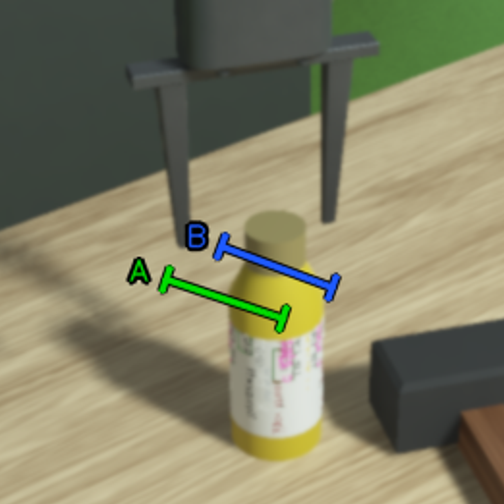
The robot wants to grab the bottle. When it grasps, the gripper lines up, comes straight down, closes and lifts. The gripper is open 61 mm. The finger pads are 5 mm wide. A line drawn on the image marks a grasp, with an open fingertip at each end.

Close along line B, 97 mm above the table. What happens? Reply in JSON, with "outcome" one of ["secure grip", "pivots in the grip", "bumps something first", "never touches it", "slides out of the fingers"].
{"outcome": "secure grip"}
